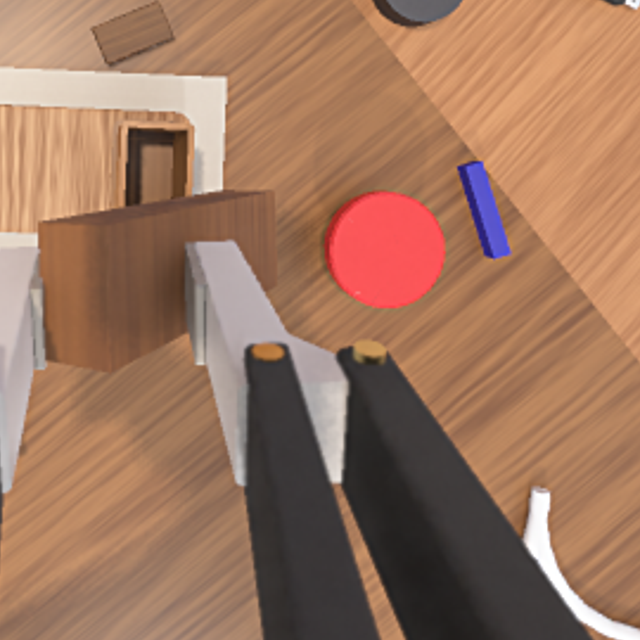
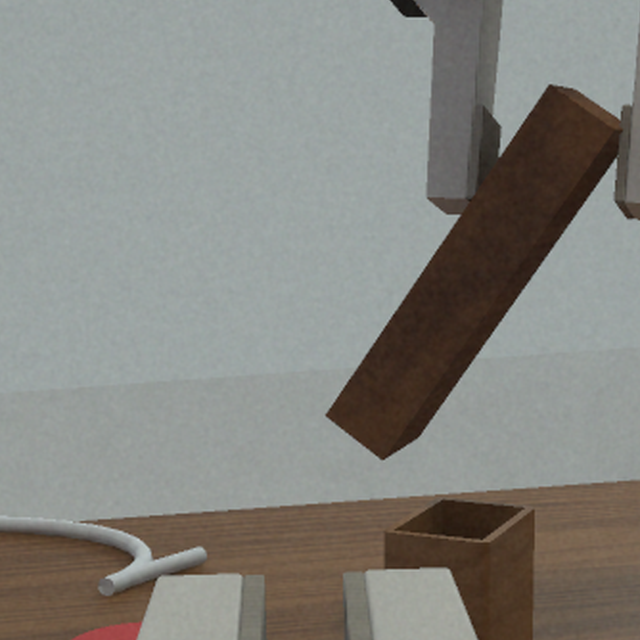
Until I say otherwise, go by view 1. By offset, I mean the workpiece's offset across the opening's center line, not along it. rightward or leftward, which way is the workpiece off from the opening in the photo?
rightward
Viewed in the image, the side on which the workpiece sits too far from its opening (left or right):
Right
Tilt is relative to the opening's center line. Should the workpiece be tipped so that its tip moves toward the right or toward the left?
Its tip should move toward the left.
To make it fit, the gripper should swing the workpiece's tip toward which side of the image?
Left
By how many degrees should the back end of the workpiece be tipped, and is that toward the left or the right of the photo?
34°, toward the right.
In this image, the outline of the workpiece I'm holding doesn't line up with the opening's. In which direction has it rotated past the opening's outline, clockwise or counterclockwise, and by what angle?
Counterclockwise, 4°.
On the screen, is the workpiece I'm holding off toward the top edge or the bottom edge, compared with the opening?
bottom
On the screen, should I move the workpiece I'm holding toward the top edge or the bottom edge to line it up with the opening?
top
